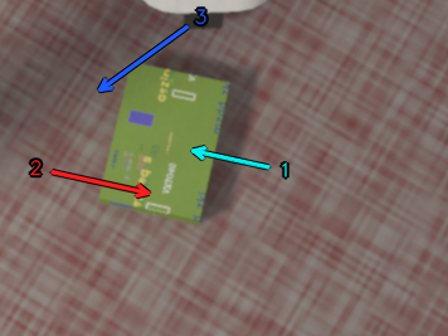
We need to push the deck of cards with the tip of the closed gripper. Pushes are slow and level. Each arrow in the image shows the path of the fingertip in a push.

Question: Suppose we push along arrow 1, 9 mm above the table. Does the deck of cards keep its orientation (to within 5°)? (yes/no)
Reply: yes

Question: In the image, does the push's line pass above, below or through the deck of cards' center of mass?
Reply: Through it

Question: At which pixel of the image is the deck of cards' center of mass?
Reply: (165, 143)

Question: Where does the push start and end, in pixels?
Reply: From (268, 167) to (193, 150)
